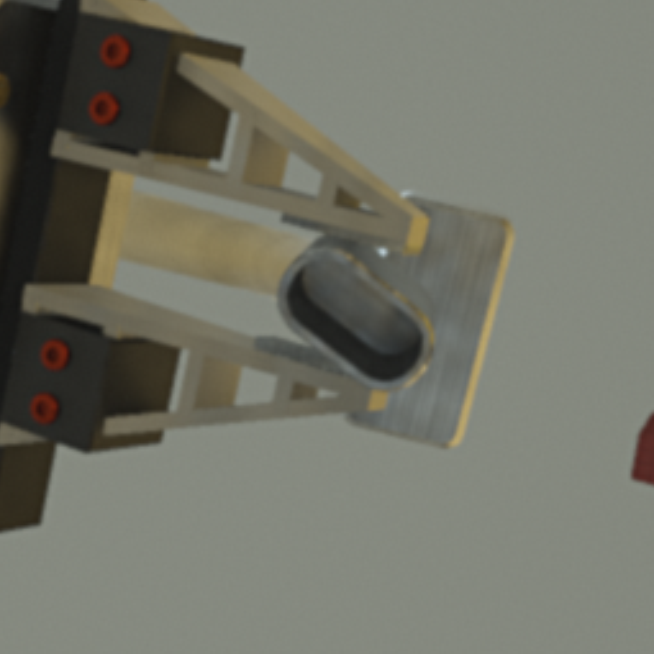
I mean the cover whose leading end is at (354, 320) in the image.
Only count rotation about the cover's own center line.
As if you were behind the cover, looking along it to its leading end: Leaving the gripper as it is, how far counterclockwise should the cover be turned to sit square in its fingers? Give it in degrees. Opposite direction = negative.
-25.5
